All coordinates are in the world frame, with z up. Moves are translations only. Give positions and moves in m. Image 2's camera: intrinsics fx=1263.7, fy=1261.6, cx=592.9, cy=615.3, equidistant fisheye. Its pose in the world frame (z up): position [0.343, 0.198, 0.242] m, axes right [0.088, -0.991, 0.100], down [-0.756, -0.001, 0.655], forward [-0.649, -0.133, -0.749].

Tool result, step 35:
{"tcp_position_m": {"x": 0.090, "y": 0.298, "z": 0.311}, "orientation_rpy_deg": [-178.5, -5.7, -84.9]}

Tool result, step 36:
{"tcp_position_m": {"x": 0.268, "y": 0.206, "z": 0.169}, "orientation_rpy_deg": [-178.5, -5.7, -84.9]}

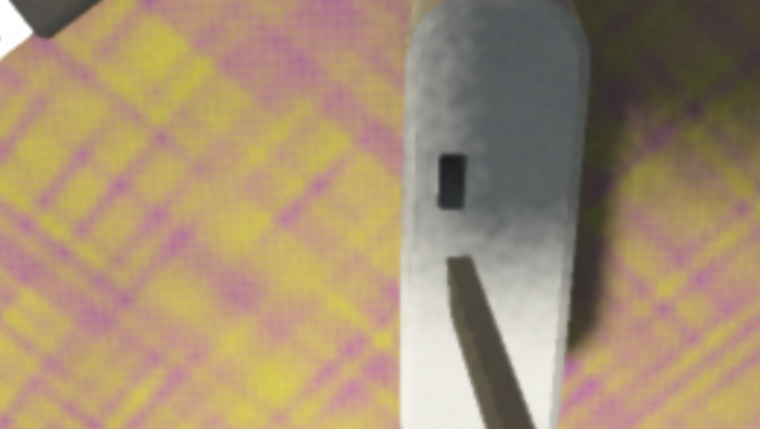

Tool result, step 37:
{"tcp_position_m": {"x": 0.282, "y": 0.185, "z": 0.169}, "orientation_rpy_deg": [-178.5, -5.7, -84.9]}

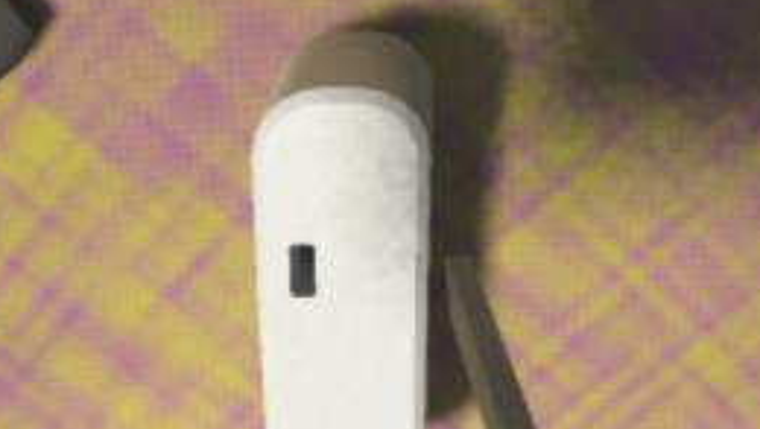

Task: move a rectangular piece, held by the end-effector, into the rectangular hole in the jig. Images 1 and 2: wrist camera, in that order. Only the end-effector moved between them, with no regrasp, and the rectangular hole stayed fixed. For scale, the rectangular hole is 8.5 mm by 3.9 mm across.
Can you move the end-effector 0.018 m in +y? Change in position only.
{"x": 0.000, "y": 0.018, "z": 0.000}
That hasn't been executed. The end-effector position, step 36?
{"x": 0.268, "y": 0.206, "z": 0.169}
